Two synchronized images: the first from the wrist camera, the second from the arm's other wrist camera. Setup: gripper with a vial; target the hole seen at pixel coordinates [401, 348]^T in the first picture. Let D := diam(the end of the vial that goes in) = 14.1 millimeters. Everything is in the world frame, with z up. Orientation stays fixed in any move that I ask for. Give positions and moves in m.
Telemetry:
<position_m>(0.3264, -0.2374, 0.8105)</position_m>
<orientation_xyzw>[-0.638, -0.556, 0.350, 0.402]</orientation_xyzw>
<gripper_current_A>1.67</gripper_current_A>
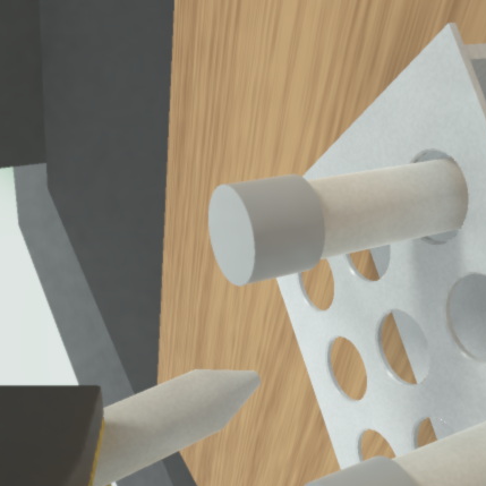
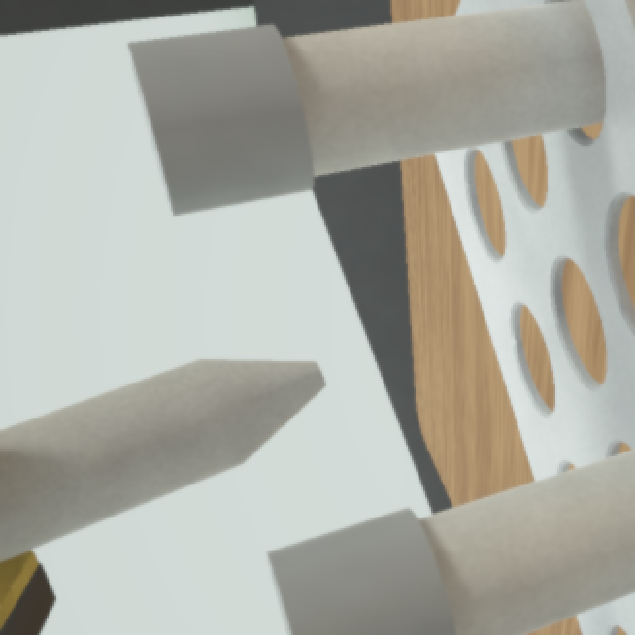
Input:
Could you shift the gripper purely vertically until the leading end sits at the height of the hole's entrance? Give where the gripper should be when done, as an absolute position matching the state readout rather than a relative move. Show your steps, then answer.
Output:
Now at (0.3264, -0.2374, 0.8105)
Move by (0.0000, 0.0000, -0.0318)
x: 0.3264 + 0.0000 = 0.3264
y: -0.2374 + 0.0000 = -0.2374
z: 0.8105 - 0.0318 = 0.7787
So: (0.3264, -0.2374, 0.7787)

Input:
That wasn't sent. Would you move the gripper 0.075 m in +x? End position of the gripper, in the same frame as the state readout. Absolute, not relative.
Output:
(0.4014, -0.2374, 0.8105)
